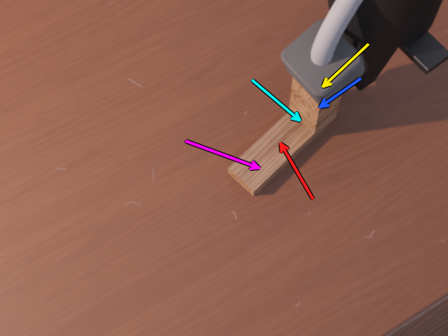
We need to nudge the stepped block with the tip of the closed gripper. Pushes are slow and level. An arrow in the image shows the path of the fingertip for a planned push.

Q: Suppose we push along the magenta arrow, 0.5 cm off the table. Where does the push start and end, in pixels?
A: From [186, 141] to [258, 167]

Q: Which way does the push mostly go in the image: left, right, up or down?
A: right

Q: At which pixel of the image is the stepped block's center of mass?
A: [303, 113]

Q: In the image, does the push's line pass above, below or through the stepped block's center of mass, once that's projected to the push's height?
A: Below it

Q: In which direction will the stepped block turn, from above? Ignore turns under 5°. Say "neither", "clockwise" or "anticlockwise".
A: anticlockwise
